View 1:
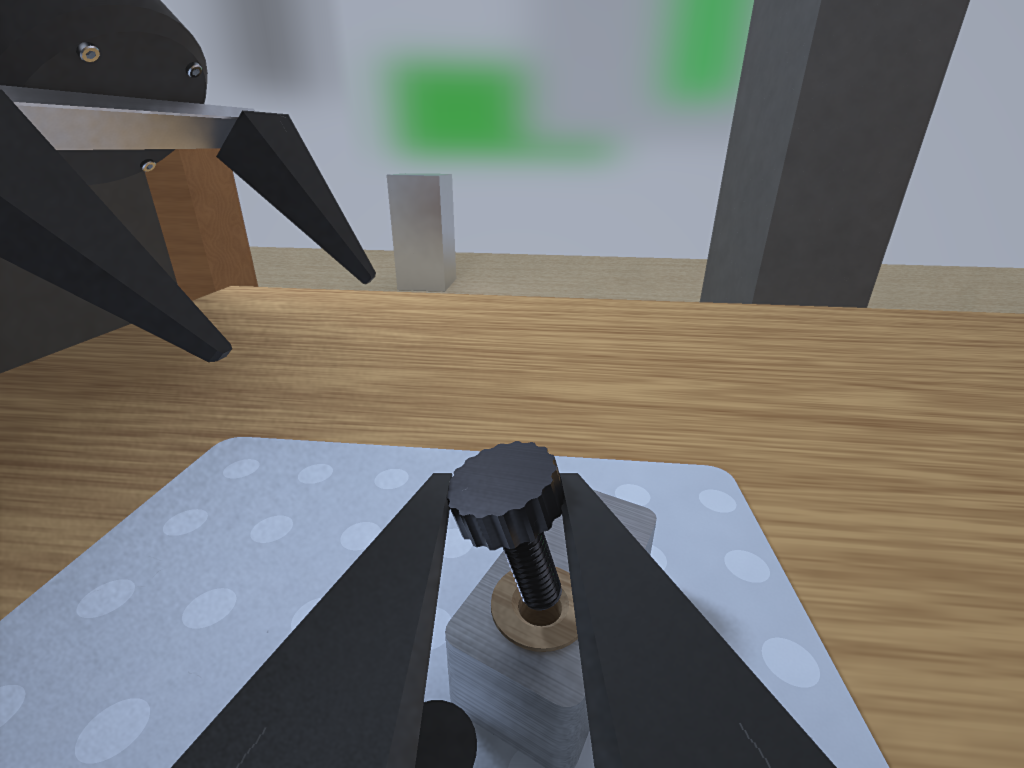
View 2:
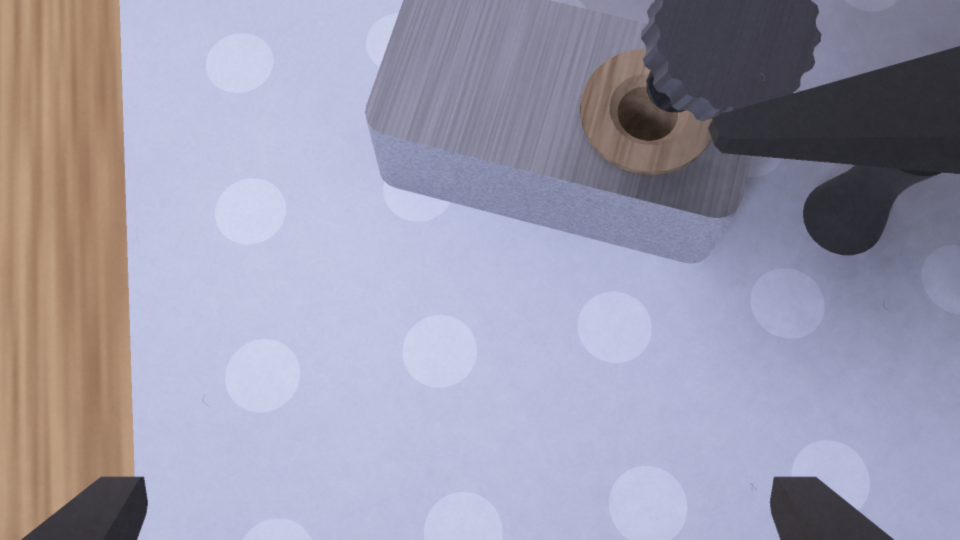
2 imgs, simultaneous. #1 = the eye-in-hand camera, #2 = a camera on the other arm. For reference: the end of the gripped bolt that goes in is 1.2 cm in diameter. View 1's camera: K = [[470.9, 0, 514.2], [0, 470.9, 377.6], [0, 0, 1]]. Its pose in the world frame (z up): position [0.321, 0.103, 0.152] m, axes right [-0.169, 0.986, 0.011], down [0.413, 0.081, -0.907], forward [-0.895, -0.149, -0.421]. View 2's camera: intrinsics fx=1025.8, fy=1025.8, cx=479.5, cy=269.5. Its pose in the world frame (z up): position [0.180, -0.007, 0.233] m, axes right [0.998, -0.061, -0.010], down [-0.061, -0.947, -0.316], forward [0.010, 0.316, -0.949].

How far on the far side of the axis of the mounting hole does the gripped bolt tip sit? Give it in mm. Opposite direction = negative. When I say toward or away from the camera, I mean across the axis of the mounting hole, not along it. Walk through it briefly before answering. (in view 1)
View 1: lower end at (542, 593), mounting hole at (540, 601)
View 2: lower end at (673, 85), mounting hole at (649, 109)
Let g be the gap along the axis, d the offset away from view 1's camera, and s the offset to the right in view 1
s ≈ 0.5 mm
In view 1 it looks 2.3 mm out along the axis: 0.64 g + 0.77 d = 2.3
In view 2 it looks 6.0 mm out along the axis: 0.48 g - 0.39 d + 0.79 s = 6.0
Solving: g = 8.4 mm, d = -4.0 mm
Answer: -4.0
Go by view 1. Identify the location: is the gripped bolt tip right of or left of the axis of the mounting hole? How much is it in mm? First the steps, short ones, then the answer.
Lower end at (542, 593), mounting hole at (540, 601)
Gap along the axis ≈ 8.4 mm
Pushed straight in, it lands at (541, 613)
Its miss has a component of 1.8 px right
Scale that way ≈ 3.37 px/mm
Offset = 1.8 / 3.37 = 0.5 mm
Answer: 0.5 mm right
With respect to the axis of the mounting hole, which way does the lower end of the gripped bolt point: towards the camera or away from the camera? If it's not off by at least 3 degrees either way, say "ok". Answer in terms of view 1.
ok
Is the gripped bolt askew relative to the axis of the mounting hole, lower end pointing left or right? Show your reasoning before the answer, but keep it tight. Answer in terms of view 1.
Lower end at (542, 593)
30 mm back along its center line: (514, 515)
If it were straight, that would be at (546, 510)
The difference has a component of 32.1 px left
At about 3.85 px/mm, that's 32.1 / 3.85 = 8.3 mm
Its top leans asin(8.3 / 30) = 16° that way, so its lower end points right
Answer: right
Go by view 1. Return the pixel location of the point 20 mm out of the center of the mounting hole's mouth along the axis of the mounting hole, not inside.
(542, 552)
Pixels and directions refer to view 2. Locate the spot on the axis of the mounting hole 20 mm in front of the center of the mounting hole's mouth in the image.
(663, 62)
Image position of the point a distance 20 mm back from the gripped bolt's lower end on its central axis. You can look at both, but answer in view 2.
(699, 62)
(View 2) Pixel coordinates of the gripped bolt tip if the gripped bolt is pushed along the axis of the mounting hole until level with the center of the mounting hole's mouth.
(666, 104)
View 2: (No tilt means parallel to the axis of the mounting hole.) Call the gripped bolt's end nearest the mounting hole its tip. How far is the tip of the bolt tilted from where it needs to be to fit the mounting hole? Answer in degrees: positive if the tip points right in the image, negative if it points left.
-9°
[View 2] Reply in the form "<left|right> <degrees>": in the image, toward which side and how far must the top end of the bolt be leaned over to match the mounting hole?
left 9
